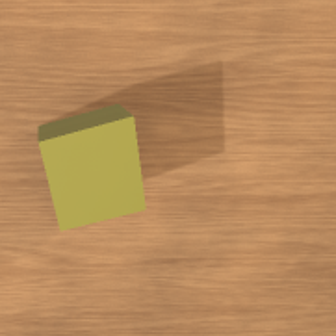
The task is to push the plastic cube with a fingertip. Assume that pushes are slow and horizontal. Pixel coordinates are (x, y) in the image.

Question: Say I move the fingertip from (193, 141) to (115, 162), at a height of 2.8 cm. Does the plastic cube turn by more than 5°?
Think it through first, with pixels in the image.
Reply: In the image, it goes mostly left.
The center of mass is at (89, 166).
The push's line passes through the center of mass.
Pushing left, through the center of mass, slides it with almost no turn.
Answer: No.
